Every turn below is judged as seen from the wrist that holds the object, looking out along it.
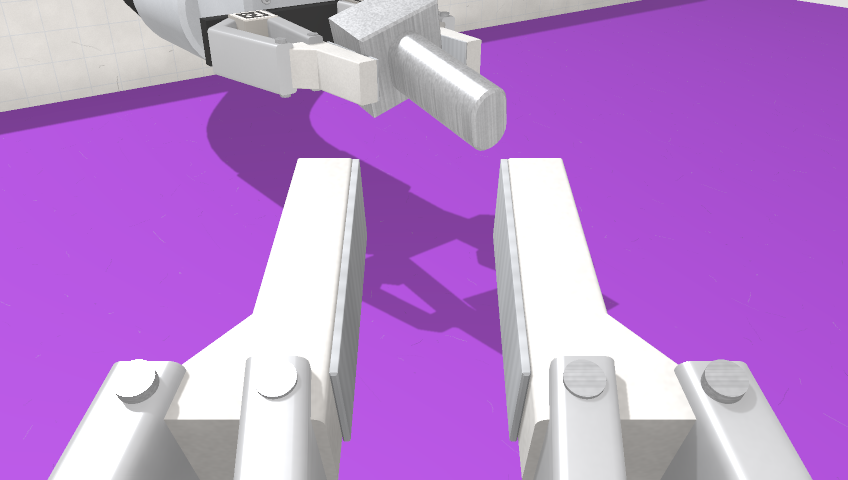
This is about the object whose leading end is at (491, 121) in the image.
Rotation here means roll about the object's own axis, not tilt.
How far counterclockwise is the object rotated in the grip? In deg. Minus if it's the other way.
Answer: -18

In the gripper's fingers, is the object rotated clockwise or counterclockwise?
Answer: clockwise
